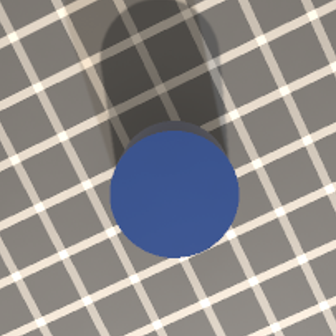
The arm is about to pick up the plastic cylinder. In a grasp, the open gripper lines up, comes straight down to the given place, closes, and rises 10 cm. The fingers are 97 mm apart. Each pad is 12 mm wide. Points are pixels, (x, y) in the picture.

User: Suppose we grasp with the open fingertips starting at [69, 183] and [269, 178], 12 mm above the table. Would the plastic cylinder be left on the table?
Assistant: No
